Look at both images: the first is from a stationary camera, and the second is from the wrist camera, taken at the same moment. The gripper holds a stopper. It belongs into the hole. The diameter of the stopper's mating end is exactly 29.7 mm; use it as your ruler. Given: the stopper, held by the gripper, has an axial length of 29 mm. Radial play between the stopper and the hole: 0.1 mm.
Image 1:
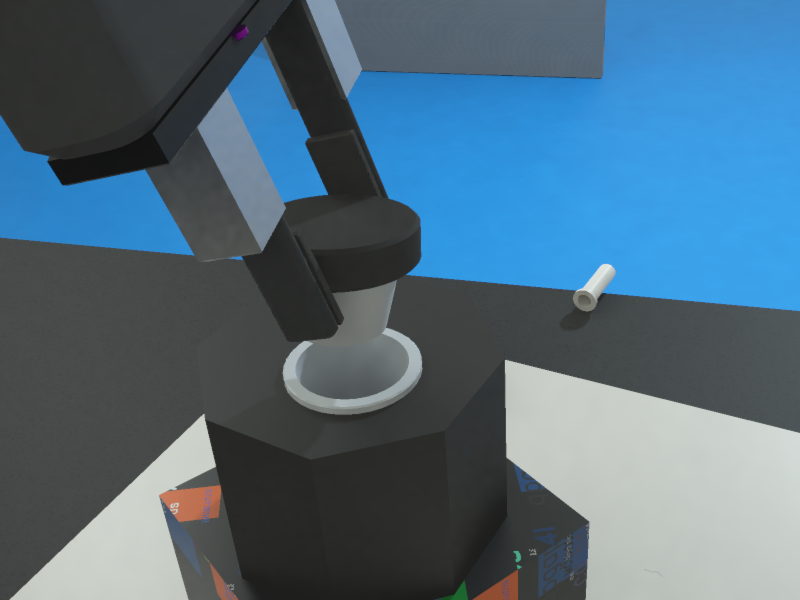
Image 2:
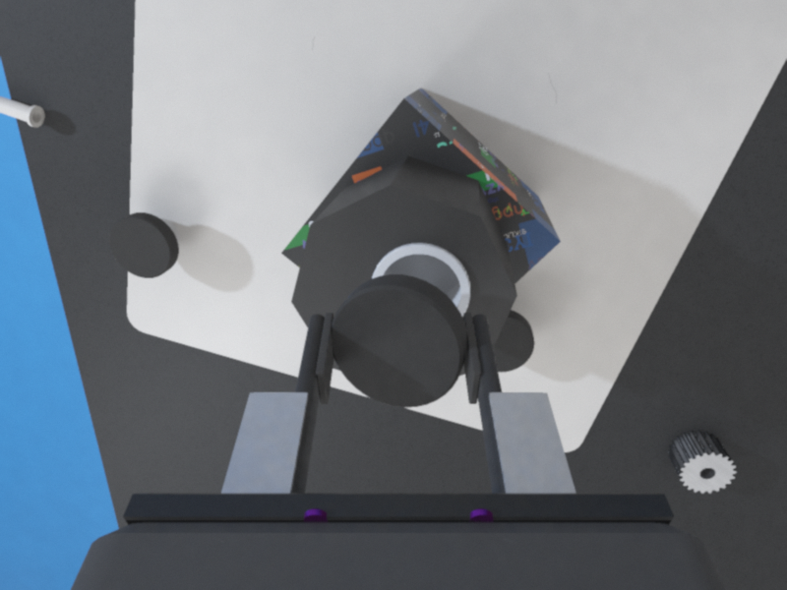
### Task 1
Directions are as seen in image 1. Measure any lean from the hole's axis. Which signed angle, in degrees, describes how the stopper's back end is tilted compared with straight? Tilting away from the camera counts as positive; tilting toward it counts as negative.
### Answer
+8°

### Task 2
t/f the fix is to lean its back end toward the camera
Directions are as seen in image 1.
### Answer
true

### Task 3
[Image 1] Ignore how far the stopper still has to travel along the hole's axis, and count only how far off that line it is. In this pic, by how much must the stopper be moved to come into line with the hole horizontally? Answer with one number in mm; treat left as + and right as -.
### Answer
-2 mm

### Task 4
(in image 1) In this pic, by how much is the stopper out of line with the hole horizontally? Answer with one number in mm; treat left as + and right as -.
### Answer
+2 mm

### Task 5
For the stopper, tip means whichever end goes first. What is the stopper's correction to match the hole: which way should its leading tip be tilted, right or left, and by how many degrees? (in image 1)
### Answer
Right, 3 degrees

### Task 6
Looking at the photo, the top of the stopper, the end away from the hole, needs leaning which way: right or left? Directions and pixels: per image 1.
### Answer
left

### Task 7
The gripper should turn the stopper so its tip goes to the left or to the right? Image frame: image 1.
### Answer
So the tip goes to the right.
